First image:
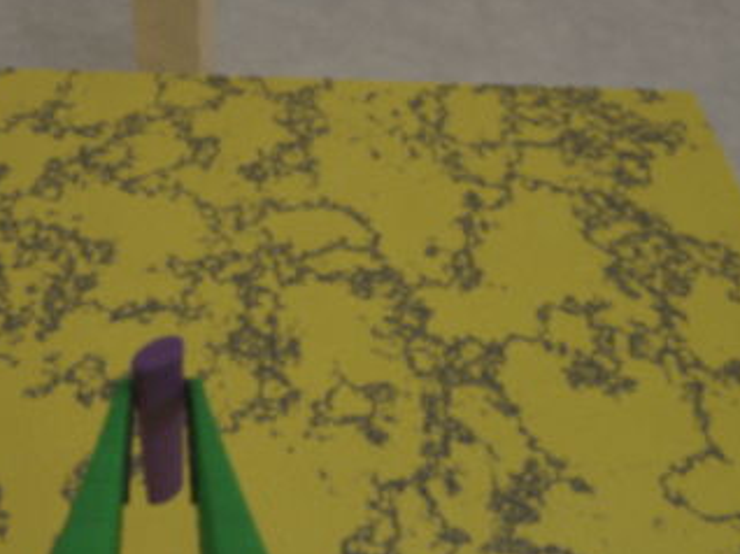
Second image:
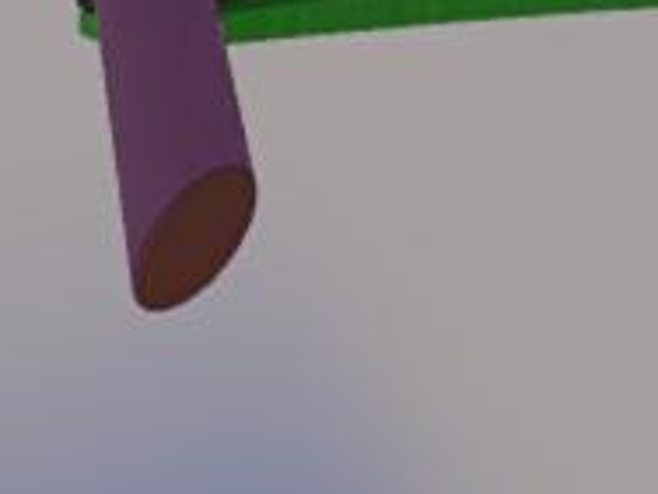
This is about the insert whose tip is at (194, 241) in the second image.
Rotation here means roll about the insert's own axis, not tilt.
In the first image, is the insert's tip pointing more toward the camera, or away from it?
away
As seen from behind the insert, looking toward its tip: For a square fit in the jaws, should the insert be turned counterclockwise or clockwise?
clockwise
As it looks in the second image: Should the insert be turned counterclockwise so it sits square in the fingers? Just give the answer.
yes
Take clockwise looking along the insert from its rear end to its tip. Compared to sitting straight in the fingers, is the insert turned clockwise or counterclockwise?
counterclockwise
